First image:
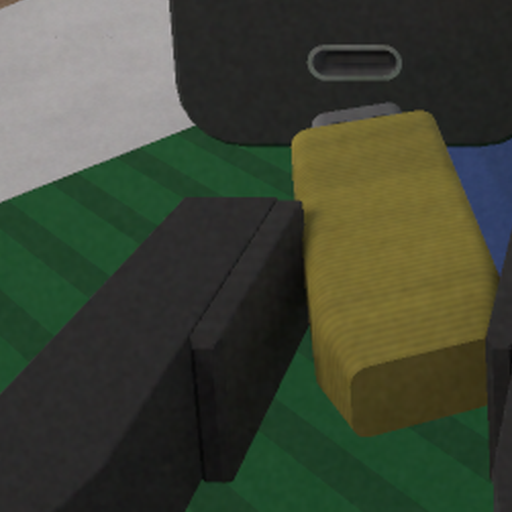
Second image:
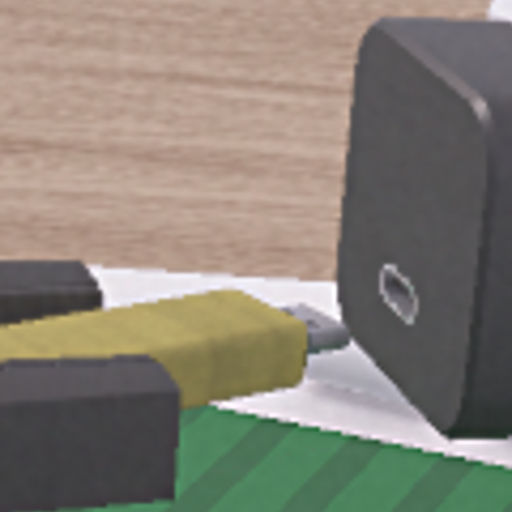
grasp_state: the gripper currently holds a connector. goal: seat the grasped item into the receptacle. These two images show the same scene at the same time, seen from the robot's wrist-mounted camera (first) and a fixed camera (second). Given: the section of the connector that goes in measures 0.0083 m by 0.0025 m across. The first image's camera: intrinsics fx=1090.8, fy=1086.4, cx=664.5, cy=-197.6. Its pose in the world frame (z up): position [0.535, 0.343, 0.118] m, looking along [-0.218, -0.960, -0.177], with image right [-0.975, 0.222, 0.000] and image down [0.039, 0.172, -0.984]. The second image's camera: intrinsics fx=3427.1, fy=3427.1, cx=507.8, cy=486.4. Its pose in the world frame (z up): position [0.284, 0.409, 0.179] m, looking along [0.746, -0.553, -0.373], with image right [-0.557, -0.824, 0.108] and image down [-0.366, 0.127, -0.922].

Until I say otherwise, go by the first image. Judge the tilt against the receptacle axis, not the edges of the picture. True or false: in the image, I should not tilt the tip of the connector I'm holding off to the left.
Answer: True

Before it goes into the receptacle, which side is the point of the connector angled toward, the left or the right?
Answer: It's angled toward the left.

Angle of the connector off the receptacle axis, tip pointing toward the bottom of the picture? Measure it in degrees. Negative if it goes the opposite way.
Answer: 0.5

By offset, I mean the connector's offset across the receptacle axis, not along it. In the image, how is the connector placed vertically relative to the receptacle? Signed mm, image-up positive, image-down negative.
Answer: -2.2 mm

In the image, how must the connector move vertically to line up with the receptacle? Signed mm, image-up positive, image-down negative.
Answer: +2.2 mm
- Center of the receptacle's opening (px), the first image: (354, 62)
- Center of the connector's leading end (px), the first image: (356, 118)
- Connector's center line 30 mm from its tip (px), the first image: (403, 297)
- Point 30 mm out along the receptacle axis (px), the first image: (243, 225)
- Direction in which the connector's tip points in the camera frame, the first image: [-0.37, -0.15, 0.92]
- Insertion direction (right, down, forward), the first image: [0.00, -0.18, 0.98]
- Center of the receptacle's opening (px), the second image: (398, 293)
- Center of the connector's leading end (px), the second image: (324, 325)
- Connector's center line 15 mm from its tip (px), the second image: (200, 348)
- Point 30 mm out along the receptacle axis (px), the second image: (96, 300)
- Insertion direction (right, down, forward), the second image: [0.93, -0.04, 0.37]
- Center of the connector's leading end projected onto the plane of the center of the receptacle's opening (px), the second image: (404, 323)
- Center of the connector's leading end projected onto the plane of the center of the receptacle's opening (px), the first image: (378, 82)
